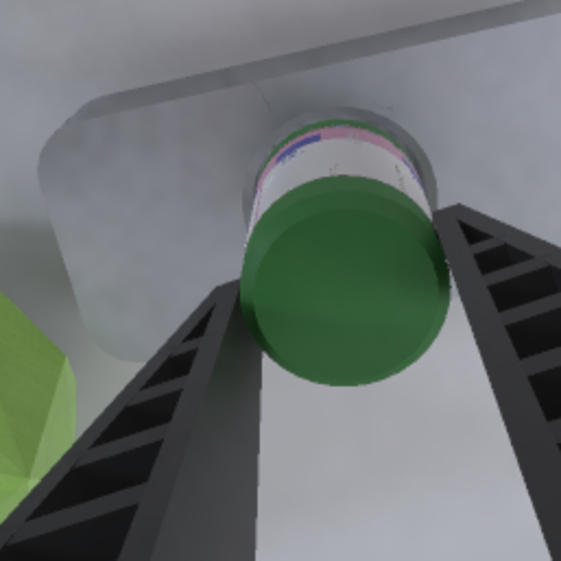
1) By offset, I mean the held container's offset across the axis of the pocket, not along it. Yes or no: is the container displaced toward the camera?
Yes
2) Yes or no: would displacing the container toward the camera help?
No
